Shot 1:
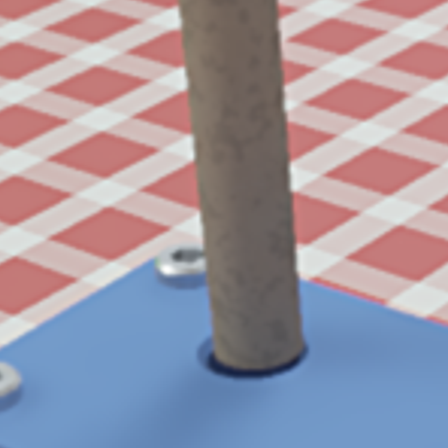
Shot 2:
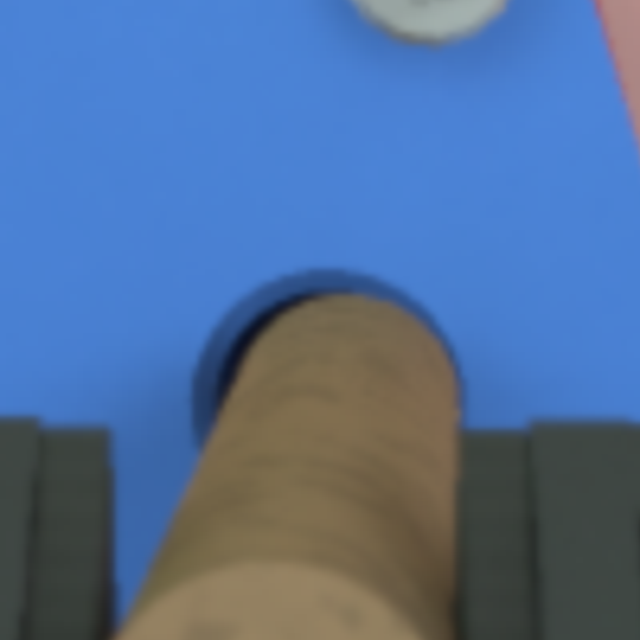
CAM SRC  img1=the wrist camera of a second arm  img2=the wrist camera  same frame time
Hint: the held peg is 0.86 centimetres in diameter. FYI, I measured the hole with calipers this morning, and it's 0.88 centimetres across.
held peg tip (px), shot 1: (258, 346)
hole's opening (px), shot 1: (252, 351)
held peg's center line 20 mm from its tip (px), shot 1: (241, 147)
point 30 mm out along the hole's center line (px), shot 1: (235, 42)
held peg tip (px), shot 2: (347, 405)
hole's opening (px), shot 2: (327, 406)
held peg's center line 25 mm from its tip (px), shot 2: (329, 486)
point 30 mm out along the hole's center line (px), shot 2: (327, 520)
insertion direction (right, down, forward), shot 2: [0.00, -0.15, 0.99]
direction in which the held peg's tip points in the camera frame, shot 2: [0.03, -0.13, 0.99]
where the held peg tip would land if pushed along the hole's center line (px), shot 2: (347, 404)
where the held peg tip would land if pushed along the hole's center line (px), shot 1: (258, 348)
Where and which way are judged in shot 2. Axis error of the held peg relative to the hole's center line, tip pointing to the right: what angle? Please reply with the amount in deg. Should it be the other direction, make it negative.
1.6
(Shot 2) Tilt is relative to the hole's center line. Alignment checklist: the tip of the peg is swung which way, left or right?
right
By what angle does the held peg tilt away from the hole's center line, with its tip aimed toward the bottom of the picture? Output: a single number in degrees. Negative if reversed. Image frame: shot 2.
0.9
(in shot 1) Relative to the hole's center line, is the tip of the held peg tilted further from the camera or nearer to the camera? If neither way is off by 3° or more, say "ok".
ok
